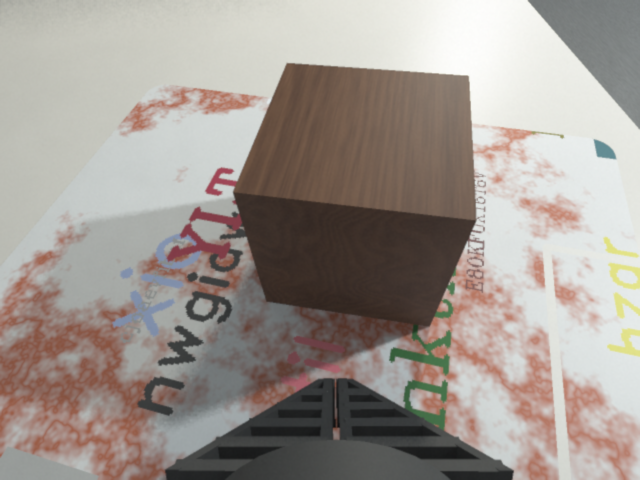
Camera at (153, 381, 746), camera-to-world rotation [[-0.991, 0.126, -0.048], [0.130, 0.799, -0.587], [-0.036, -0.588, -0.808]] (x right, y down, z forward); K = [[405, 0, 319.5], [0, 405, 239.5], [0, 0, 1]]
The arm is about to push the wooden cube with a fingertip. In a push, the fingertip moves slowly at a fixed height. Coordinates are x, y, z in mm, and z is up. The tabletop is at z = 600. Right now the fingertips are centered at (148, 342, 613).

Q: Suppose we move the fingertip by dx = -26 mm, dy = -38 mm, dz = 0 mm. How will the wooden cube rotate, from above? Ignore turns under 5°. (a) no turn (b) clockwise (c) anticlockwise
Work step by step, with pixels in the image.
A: The push goes from (335, 383) to (387, 272).
In the image, it goes mostly up.
The center of mass is at (359, 197). Projected to the push's height, it's at (357, 229).
The push's line passes right of the center of mass.
Pushing up, right of the center of mass, turns it counterclockwise.
Answer: c
